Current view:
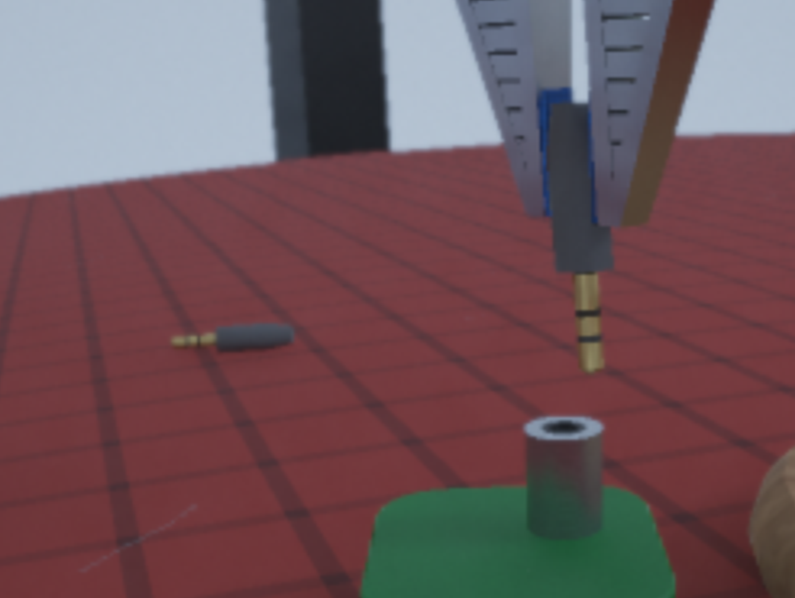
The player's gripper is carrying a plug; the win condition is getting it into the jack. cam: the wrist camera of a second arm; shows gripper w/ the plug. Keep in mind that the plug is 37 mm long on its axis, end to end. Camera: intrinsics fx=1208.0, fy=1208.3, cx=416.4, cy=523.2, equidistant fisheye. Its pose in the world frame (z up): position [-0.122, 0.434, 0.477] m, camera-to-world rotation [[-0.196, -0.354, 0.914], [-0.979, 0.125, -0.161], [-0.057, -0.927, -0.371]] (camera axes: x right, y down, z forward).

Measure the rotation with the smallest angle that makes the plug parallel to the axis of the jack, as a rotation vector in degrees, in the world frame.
[1, -7, 0]
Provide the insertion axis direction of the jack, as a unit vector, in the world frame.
[0.00, 0.00, -1.00]
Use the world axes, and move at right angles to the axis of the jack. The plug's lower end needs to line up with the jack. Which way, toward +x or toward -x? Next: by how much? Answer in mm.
3.9 mm +x
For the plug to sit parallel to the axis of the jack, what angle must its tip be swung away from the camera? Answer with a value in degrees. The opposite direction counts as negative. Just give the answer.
6
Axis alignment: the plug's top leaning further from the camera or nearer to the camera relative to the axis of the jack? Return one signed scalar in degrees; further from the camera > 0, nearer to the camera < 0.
6
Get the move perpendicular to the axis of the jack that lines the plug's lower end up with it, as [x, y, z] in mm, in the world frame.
[3.9, 3.0, 0.0]
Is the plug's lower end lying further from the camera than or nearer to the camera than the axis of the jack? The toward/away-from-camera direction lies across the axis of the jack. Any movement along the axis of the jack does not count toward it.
nearer
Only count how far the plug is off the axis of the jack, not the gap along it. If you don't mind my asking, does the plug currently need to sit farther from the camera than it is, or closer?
farther
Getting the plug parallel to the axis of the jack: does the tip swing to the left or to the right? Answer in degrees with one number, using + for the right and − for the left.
-3
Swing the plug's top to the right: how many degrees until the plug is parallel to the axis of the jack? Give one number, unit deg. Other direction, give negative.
3
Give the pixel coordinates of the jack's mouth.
[563, 427]
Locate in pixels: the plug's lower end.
[591, 371]
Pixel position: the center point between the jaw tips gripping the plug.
[584, 219]
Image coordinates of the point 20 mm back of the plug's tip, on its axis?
[581, 226]
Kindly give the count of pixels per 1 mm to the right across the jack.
7.0
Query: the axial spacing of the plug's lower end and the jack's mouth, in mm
9.0
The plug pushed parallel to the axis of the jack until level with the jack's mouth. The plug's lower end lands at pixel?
[592, 433]
